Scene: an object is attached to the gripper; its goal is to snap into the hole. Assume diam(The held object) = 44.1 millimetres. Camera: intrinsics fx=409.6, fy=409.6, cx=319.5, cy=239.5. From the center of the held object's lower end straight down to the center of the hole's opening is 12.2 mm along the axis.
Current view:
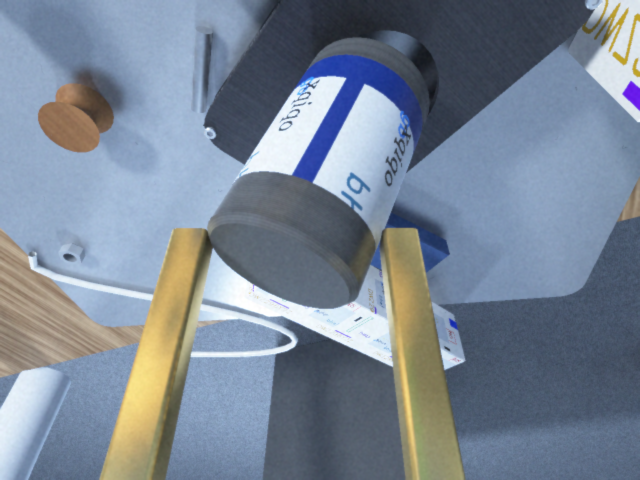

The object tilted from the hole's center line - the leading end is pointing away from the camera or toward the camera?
toward

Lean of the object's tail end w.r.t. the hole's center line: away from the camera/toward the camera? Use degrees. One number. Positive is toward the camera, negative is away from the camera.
-8

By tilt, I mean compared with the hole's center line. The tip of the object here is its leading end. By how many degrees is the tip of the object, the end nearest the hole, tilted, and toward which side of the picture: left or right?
23° to the right

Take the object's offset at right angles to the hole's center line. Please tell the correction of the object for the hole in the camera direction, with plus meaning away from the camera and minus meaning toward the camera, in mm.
+6 mm

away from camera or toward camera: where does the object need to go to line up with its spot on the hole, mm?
away from camera, 6 mm
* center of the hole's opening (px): [378, 93]
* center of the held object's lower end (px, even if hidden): [368, 94]
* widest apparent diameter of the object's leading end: 115 px
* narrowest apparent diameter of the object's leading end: 92 px
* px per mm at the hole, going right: 2.7
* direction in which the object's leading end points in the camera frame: [0.38, -0.80, 0.47]
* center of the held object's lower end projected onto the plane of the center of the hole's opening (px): [366, 79]
